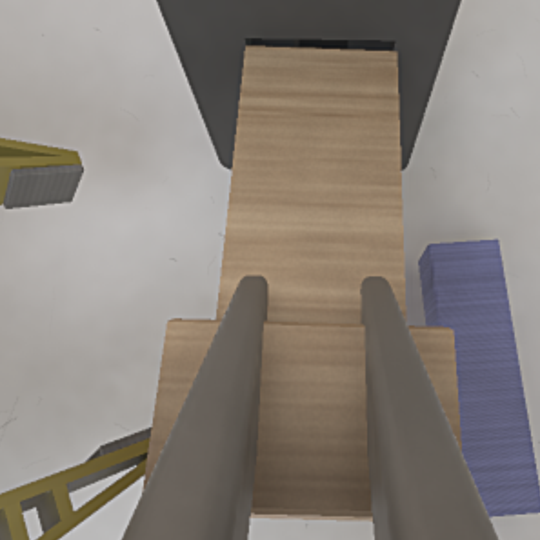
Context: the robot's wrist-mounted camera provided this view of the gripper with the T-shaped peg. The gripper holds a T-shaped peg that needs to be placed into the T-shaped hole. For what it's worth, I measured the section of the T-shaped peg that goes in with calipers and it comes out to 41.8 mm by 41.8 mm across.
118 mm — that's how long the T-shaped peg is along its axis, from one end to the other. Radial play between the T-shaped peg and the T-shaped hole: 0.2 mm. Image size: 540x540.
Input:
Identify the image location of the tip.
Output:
x=320, y=93

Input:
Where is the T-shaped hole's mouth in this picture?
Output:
x=320, y=80

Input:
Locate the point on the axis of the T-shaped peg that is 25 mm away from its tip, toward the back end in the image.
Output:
x=317, y=163

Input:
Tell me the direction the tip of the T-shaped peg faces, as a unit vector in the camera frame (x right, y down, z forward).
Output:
[0.02, -0.90, 0.44]

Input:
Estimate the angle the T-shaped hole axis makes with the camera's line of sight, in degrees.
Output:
58

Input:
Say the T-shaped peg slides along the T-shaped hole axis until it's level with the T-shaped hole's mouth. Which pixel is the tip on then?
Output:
x=320, y=77

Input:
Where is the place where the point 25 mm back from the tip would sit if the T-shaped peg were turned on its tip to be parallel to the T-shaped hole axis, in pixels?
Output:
x=318, y=168

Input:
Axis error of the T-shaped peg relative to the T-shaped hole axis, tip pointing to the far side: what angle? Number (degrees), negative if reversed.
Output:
8

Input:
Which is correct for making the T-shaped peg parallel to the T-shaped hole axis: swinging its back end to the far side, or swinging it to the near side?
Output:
Far side

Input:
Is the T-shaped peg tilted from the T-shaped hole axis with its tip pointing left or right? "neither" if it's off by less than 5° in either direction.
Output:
neither
